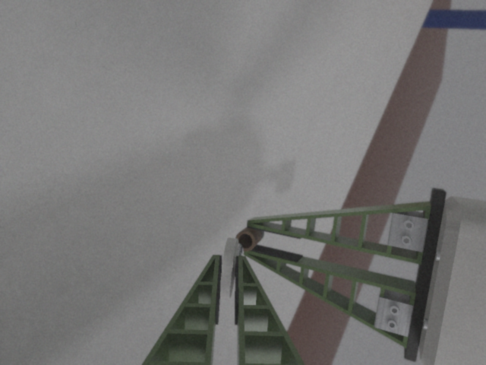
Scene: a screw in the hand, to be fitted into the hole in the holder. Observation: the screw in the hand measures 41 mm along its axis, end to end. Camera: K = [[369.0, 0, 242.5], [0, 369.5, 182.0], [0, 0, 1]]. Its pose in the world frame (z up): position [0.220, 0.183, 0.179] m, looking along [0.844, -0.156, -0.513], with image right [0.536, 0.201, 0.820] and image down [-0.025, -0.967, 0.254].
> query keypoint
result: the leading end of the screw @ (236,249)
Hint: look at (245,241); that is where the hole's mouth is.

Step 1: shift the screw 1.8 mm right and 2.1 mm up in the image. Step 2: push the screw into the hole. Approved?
Not yet. Swing the screw's tail end 11° left, pivoting on its tip. Then make that move, and push it straight in.
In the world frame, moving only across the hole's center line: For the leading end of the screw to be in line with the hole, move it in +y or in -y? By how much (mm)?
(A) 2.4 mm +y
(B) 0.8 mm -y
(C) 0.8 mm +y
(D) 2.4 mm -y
A
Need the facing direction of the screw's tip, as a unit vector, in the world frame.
[0.89, -0.02, -0.46]
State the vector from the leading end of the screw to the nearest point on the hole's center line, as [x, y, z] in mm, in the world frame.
[0.3, 2.4, 1.2]
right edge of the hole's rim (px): (252,241)
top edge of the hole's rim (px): (245,233)
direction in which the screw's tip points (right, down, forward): [0.10, -0.12, 0.99]
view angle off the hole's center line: 22°
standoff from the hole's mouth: 10.8 mm
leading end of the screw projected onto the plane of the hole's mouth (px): (242,244)
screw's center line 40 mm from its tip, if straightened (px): (210,271)
